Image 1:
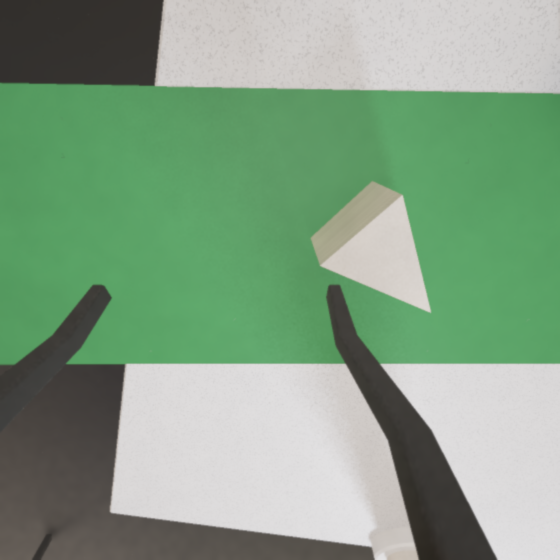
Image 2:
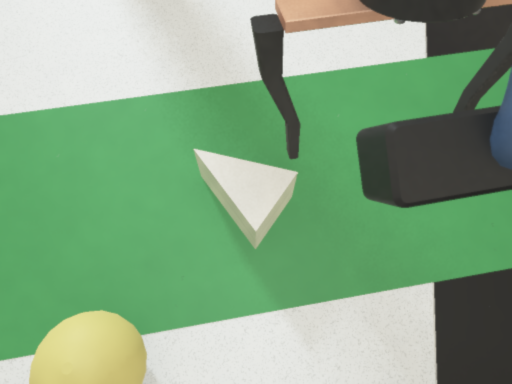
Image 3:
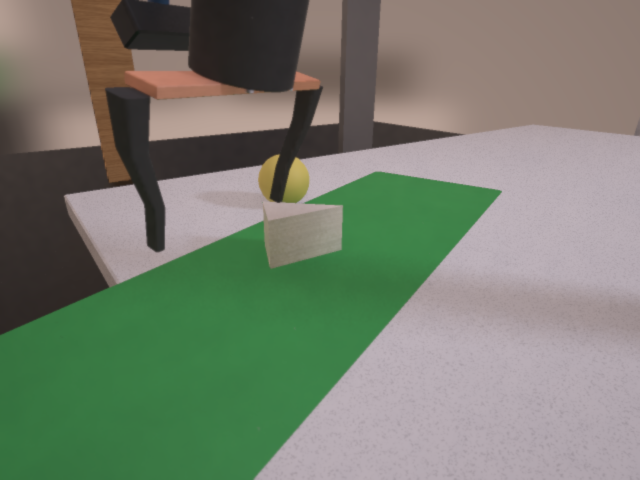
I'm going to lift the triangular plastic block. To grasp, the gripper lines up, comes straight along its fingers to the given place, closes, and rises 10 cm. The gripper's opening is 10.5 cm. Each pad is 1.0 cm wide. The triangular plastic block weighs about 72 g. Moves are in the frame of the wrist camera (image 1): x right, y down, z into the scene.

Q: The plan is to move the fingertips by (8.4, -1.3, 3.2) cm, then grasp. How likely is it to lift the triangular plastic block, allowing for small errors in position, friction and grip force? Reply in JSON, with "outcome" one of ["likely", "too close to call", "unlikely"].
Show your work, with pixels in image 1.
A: Open fingertips: (283, 267) and (456, 267)
Their height above the table: 2.9 cm
Way in: clear.
The fingers overlap it by 1.7 cm from their tips.
Width at the pads: 3.4 cm
Once gripped, the pads press on it about 20° from head-on.
Weight: about 72 g
Center of mass: (372, 247)
The pads can hold that.
Answer: {"outcome": "likely"}

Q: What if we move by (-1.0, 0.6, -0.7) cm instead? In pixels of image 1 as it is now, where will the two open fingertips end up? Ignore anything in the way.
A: (76, 306) and (308, 306)

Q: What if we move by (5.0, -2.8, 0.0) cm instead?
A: (212, 233) and (429, 234)
